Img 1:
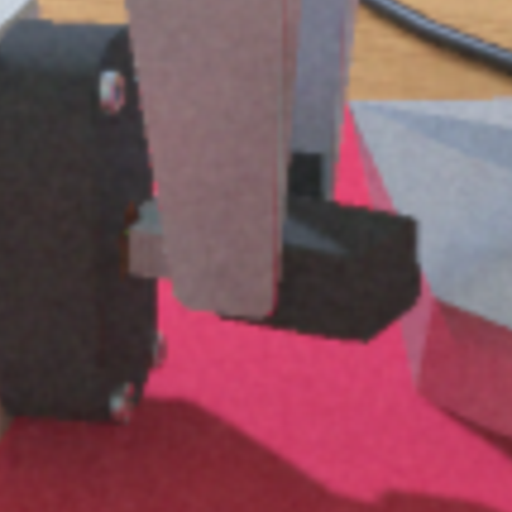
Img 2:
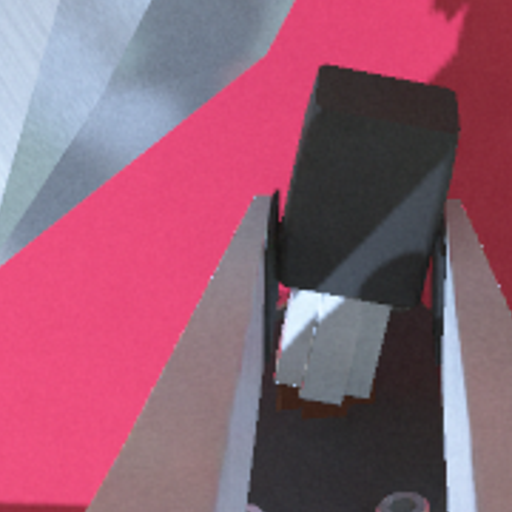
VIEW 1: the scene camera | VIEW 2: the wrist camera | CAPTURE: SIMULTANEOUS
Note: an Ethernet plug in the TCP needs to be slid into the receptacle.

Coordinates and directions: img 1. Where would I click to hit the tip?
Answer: (149, 237)
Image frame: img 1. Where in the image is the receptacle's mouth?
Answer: (130, 244)
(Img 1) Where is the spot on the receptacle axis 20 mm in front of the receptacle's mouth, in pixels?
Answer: (269, 253)
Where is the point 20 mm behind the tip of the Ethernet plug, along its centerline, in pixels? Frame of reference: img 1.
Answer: (274, 259)
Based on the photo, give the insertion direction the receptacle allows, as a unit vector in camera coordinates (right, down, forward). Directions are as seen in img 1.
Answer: [-0.97, -0.05, 0.23]
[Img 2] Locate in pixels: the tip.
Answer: (322, 376)
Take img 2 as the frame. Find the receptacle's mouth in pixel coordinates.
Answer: (326, 389)
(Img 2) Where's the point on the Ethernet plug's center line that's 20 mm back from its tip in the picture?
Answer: (355, 233)
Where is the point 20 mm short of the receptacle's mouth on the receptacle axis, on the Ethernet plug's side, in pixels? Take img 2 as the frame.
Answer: (312, 245)
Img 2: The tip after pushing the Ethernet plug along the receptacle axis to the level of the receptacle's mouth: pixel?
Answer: (323, 395)
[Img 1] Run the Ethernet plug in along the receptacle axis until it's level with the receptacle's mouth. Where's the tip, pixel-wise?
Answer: (131, 235)
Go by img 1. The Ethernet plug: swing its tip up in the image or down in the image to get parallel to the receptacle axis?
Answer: down
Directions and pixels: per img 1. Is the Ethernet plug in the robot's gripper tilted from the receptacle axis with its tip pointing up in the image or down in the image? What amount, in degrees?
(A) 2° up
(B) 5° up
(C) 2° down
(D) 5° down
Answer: B
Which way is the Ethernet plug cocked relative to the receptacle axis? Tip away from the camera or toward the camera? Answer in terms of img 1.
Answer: away
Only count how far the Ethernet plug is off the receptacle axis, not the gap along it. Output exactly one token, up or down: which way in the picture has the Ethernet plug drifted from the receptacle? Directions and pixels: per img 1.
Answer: up
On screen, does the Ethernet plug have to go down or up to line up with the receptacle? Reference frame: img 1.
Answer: Down
